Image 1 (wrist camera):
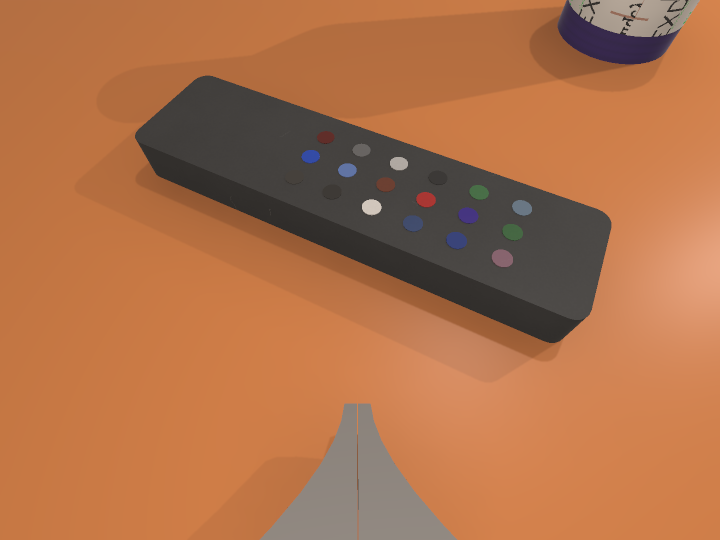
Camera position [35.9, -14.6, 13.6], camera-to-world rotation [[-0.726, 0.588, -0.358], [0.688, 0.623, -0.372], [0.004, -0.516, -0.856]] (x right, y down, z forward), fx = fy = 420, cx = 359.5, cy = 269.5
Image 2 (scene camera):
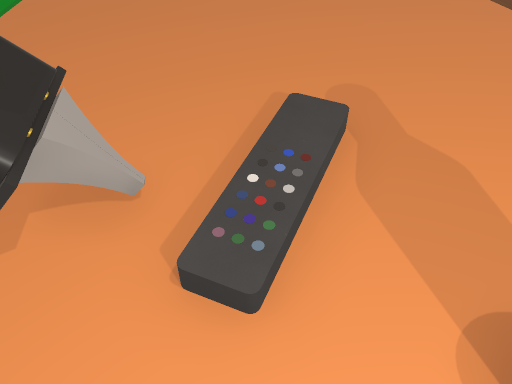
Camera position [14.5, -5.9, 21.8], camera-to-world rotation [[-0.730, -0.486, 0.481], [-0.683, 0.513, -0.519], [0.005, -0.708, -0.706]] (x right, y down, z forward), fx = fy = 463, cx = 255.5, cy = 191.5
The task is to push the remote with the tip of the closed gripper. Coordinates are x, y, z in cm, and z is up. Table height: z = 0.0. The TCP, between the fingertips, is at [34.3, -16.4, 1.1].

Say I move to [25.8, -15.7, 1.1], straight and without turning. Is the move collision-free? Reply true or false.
false

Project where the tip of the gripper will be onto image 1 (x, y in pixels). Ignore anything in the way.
[544, 264]

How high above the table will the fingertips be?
1.1 cm
